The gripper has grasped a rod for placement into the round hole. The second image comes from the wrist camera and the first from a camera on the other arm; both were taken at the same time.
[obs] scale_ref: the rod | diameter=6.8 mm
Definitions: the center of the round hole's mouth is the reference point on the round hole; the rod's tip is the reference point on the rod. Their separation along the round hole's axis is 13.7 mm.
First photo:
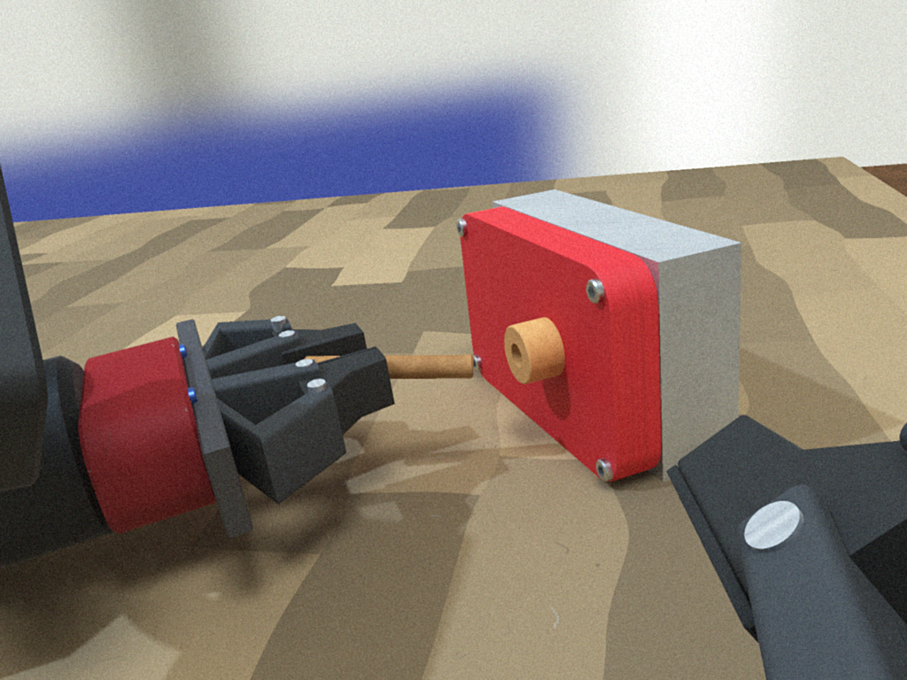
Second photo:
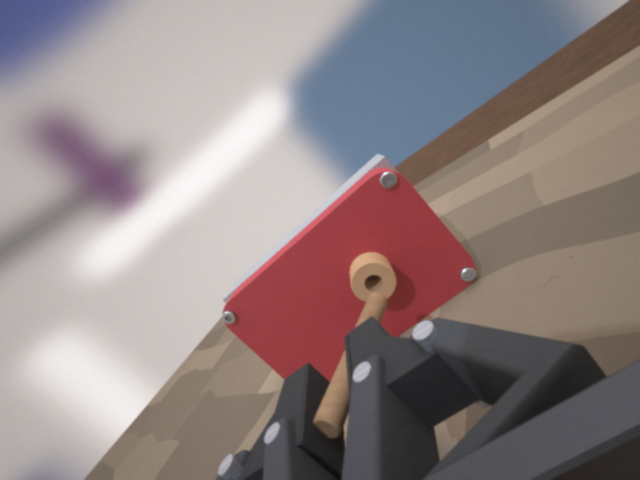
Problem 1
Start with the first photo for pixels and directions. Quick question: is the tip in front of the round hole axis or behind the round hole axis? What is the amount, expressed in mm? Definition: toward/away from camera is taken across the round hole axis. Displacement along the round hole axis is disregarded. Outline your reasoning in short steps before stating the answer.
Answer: The first photo: tip at (473, 366), round hole at (516, 355)
The second photo: tip at (378, 299), round hole at (373, 283)
Let g be the gap along the axis, d the offset away from the first photo's camera, and s the offset downward in the first photo
s ≈ 0.0 mm
In the first photo it looks 12.7 mm out along the axis: 0.93 g + 0.37 d = 12.7
In the second photo it looks 0.1 mm across the axis (right is positive): -0.64 d + 0.77 s = 0.1
Solving: g = 13.7 mm, d = -0.2 mm
=> 0.2 mm in front
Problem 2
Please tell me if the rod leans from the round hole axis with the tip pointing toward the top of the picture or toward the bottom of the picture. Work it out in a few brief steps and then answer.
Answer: Tip at (473, 366)
20 mm back along its center line: (403, 367)
If it were straight, that would be at (407, 383)
The difference has a component of 17.1 px toward the top of the picture
At about 3.53 px/mm, that's 17.1 / 3.53 = 4.8 mm
Its back end leans asin(4.8 / 20) = 14° that way, so its tip points toward the bottom of the picture
=> Down
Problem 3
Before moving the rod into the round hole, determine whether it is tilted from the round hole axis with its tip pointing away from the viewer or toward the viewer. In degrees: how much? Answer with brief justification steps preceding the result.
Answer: If it were straight, the rod would be seen about 72° from end-on
It's seen about 91° from end-on
Its back end leans 91 - 72 = 19° away from the viewer, so its tip points toward the viewer
=> 19° toward
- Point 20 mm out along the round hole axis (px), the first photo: (453, 371)
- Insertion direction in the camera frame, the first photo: [0.93, -0.23, 0.30]
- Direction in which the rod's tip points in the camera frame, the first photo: [1.00, -0.01, -0.04]
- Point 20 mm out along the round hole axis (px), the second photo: (380, 308)
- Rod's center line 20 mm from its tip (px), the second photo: (362, 340)
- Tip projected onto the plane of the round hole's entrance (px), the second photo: (373, 283)
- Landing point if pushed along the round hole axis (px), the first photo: (516, 355)
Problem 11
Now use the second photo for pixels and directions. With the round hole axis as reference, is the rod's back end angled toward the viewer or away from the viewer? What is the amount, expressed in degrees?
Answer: 5° away
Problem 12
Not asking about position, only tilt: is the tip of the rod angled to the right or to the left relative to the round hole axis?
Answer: Right
